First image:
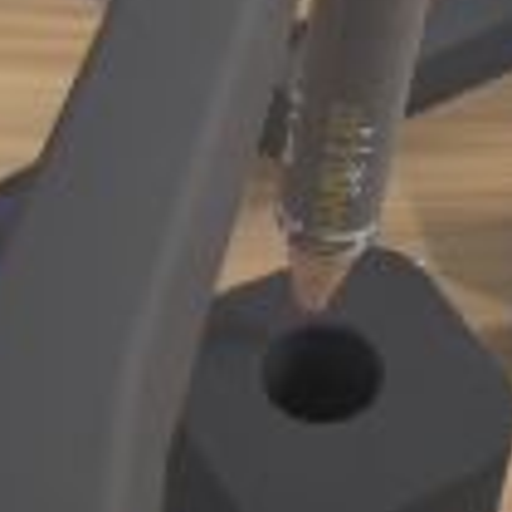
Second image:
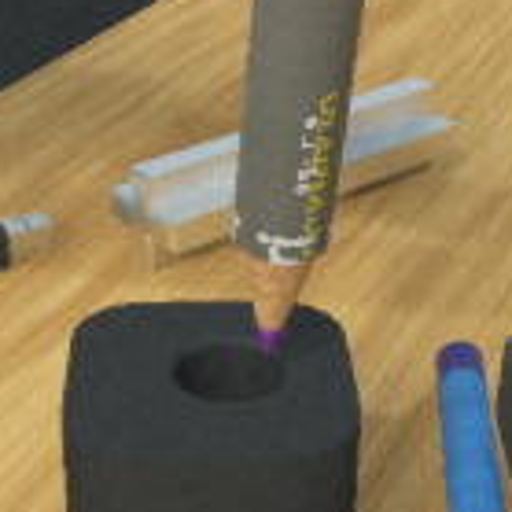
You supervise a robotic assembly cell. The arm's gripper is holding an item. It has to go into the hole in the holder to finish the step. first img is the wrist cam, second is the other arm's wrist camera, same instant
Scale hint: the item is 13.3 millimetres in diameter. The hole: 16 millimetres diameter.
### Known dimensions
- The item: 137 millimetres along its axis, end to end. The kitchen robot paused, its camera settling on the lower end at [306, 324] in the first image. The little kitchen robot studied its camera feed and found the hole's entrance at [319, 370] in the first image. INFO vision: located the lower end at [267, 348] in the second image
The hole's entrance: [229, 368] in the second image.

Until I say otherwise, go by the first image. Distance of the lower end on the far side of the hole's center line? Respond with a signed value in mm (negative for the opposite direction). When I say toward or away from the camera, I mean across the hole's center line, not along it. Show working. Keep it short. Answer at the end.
The first image: lower end at [306, 324], hole at [319, 370]
The second image: lower end at [267, 348], hole at [229, 368]
Let g be the gap along the axis, d the offset away from the first image's camera, and s the offset to the right in the first image
s ≈ -2.1 mm
In the first image it looks 6.2 mm out along the axis: 0.56 g + 0.83 d + 0.01 s = 6.2
In the second image it looks 2.8 mm out along the axis: 0.85 g - 0.27 d - 0.46 s = 2.8
Solving: g = 3.7 mm, d = 5.0 mm
Answer: 5.0
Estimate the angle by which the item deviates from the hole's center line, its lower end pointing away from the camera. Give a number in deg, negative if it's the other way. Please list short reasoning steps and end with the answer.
If it were straight, the item would be seen about 35° from end-on
It's seen about 43° from end-on
Its back end leans 43 - 35 = 8° away from the camera, so its lower end points toward the camera
Answer: -8
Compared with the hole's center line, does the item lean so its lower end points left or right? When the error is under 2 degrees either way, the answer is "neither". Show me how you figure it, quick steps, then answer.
Lower end at [306, 324]
50 mm back along its center line: [362, 34]
If it were straight, that would be at [320, 69]
The difference has a component of 39.6 px right
At about 8.72 px/mm, that's 39.6 / 8.72 = 4.5 mm
Its back end leans asin(4.5 / 50) = 5° that way, so its lower end points left
Answer: Left
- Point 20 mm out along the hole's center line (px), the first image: [325, 283]
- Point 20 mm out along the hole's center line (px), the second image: [230, 243]
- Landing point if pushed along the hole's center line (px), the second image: [267, 370]
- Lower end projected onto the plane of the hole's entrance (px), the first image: [305, 339]
